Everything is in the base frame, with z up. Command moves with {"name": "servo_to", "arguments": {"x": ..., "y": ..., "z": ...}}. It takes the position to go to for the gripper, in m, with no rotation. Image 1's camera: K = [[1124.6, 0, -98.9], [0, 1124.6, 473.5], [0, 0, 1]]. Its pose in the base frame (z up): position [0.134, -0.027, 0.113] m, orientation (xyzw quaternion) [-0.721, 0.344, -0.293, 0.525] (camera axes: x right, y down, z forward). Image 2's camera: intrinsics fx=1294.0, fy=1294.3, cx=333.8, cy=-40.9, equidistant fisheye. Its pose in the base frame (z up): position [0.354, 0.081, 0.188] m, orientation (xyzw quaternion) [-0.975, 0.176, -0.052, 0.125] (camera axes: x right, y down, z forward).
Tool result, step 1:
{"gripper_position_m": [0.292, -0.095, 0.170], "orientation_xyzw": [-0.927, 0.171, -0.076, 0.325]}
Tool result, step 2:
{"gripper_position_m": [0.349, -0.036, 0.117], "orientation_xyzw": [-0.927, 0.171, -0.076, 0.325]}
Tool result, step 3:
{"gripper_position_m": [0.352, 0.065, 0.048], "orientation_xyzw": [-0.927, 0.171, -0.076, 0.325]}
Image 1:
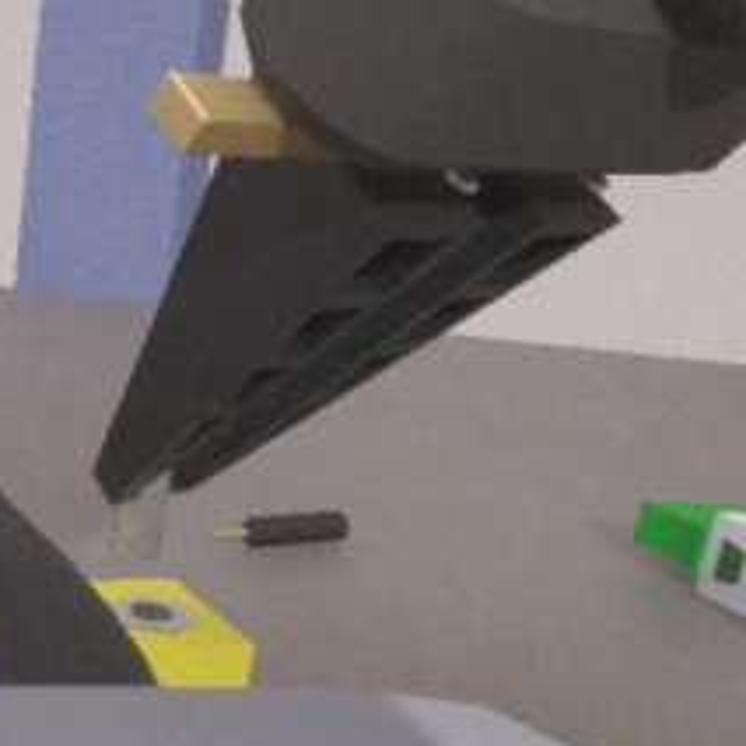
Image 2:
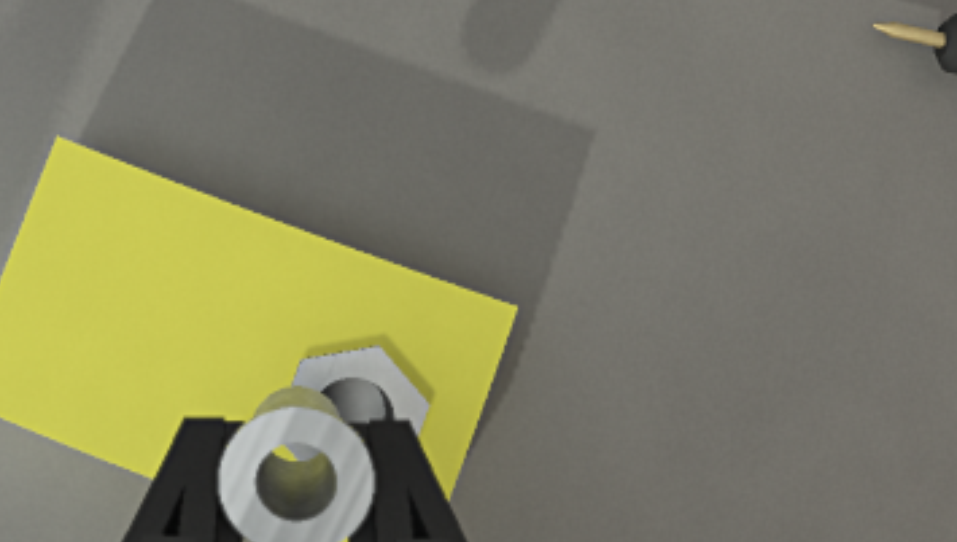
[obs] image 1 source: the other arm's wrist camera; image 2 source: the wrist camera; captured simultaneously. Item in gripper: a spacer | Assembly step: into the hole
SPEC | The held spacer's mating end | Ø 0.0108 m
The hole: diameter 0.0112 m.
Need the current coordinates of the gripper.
[0.352, 0.065, 0.048]
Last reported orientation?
[-0.927, 0.171, -0.076, 0.325]
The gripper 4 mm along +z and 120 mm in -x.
{"name": "servo_to", "arguments": {"x": 0.232, "y": 0.065, "z": 0.052}}
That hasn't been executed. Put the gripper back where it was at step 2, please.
{"name": "servo_to", "arguments": {"x": 0.349, "y": -0.036, "z": 0.117}}
